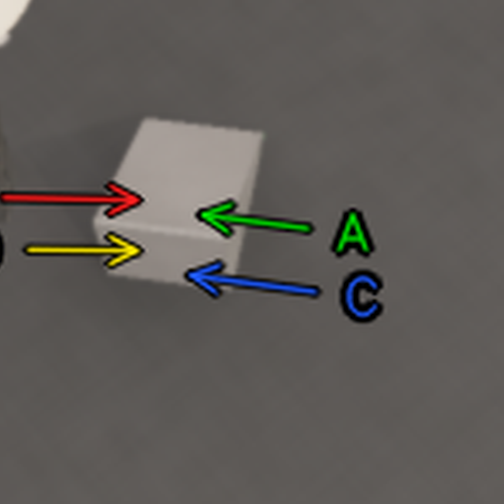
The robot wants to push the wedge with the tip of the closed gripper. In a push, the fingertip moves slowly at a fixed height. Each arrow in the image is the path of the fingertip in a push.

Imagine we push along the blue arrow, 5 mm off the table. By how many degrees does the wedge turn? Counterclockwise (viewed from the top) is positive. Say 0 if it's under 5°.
-21
